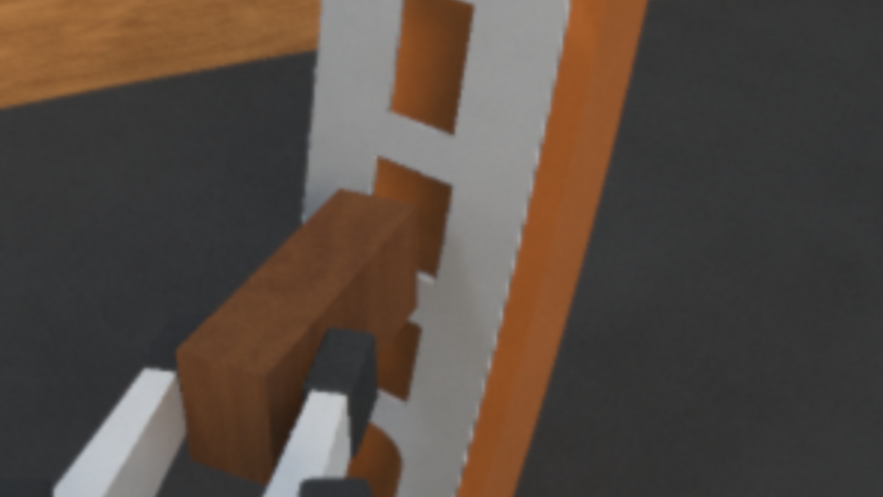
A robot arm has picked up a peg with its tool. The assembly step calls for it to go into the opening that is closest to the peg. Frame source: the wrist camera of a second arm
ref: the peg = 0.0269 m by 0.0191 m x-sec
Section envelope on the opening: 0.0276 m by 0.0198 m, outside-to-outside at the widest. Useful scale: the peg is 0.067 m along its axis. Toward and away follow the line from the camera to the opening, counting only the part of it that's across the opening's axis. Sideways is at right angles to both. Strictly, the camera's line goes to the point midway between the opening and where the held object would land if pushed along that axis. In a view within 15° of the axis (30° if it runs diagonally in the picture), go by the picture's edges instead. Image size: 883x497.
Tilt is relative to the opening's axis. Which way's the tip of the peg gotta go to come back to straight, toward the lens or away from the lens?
Toward

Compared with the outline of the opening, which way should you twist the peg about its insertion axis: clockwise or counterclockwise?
Twist it clockwise.
